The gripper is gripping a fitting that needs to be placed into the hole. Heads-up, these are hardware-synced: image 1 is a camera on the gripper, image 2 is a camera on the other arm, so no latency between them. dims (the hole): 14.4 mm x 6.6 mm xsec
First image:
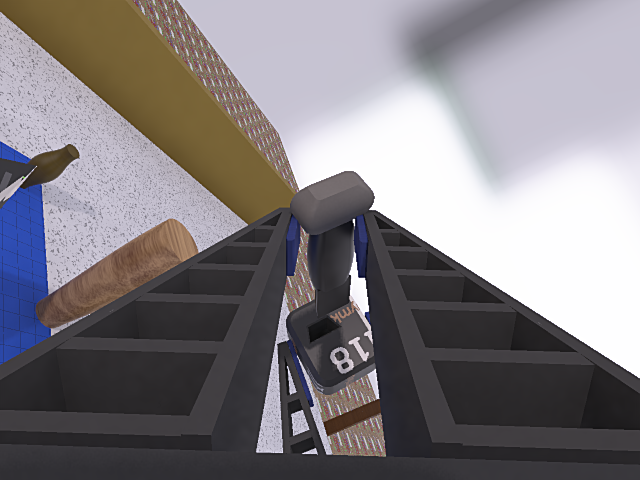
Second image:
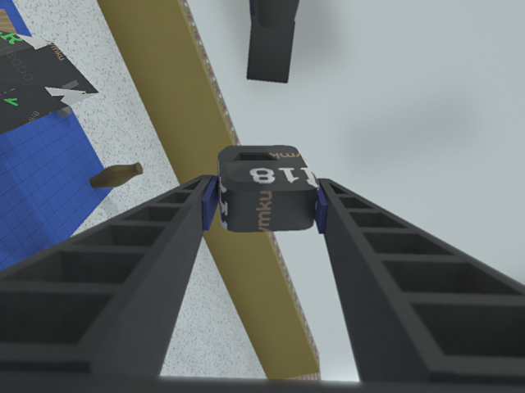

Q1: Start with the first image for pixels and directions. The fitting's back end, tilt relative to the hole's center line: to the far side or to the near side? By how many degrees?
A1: 9° to the far side

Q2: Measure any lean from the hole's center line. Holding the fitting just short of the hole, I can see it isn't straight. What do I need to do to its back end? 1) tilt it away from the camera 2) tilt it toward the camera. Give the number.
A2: 2

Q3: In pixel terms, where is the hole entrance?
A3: (321, 328)

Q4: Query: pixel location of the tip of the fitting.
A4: (329, 305)

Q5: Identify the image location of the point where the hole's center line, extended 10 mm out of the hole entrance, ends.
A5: (321, 320)

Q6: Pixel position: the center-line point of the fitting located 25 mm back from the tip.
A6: (330, 267)

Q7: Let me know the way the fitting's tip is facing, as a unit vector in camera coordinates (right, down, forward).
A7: [0.00, 0.63, 0.78]

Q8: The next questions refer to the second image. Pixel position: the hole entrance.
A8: (254, 156)

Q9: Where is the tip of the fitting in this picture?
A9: (265, 81)

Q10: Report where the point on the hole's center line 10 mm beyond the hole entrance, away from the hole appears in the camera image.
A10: (255, 129)

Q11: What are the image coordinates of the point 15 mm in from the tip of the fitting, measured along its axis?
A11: (270, 32)

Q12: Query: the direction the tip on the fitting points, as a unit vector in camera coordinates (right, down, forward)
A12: [-0.11, 0.95, 0.31]

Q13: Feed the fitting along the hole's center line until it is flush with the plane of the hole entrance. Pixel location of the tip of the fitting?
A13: (262, 158)

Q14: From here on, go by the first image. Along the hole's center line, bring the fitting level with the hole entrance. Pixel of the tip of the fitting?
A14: (328, 328)
